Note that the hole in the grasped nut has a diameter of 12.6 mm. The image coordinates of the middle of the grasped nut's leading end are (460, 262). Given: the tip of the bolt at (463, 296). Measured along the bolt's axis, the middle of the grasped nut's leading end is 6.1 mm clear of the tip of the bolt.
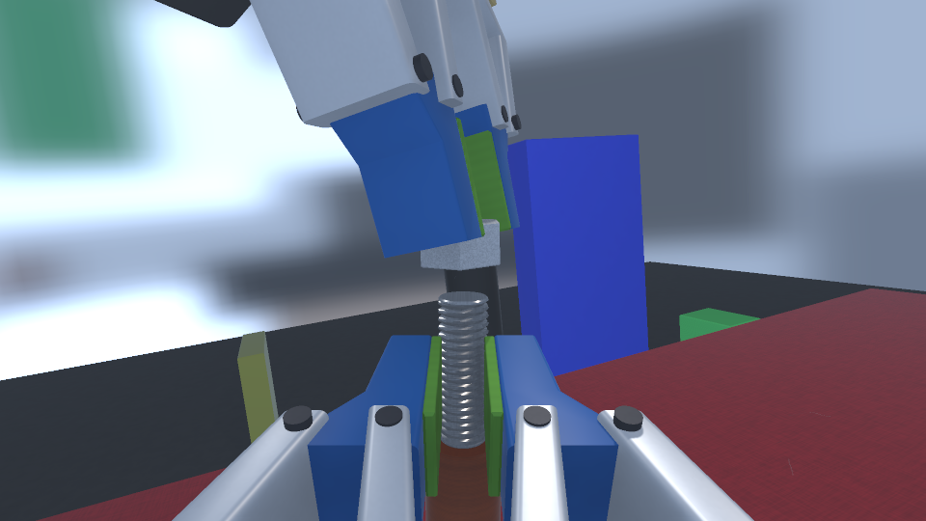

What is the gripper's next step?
Shift the grasped nut 1 mm right and 12 mm to the near side. Then push it straight on.
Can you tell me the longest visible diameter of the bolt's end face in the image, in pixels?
50 px
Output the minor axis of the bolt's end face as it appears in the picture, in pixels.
11 px
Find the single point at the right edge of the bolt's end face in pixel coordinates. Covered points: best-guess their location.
(488, 296)
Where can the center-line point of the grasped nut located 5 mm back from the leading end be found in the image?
(460, 242)
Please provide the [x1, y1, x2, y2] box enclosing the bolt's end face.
[438, 291, 488, 302]
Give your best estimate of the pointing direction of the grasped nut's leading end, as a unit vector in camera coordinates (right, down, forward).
[0.03, 0.98, 0.17]
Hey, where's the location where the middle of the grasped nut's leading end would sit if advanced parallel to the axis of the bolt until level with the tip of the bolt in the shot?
(460, 286)
